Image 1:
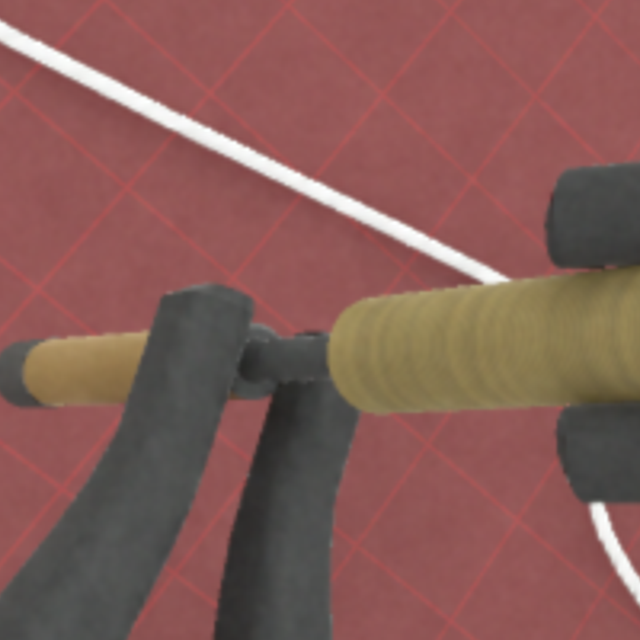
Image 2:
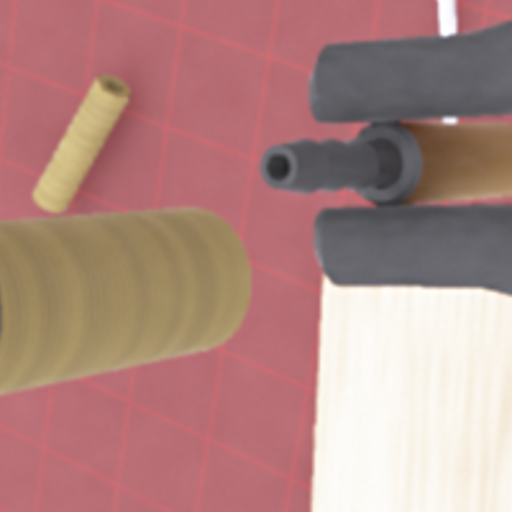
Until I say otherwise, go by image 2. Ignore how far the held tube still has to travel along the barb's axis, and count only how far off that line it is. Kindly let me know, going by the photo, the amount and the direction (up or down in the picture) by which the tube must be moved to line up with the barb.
Up, 9 mm
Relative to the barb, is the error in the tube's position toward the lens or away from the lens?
Toward the lens
